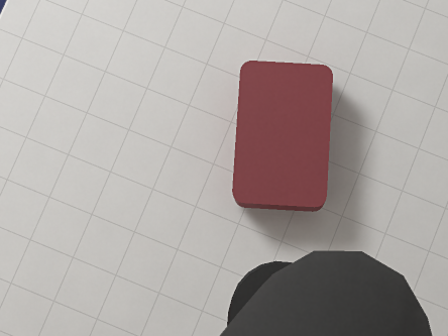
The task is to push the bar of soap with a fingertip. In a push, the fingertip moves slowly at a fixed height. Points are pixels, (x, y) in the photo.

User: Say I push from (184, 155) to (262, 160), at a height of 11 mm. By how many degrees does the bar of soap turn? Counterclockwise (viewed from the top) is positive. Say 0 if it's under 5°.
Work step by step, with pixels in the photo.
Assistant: In the photo, it goes mostly right.
The center of mass is at (282, 137).
The push's line passes below the center of mass.
Pushing right, below the center of mass, turns it counterclockwise.
Answer: 14
